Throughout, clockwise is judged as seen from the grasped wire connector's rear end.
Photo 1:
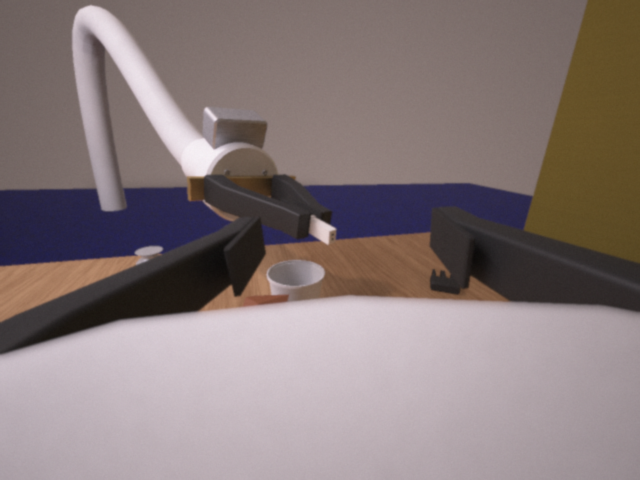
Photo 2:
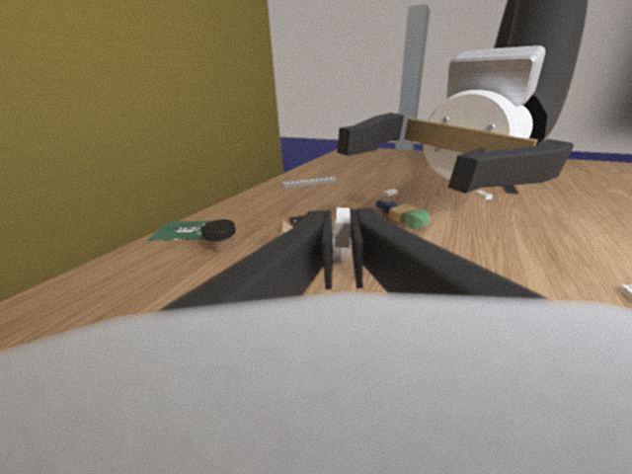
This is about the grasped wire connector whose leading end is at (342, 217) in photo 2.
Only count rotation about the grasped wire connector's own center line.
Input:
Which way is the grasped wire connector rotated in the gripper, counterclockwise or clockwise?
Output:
clockwise
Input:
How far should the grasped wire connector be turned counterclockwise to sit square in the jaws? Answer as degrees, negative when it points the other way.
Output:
6
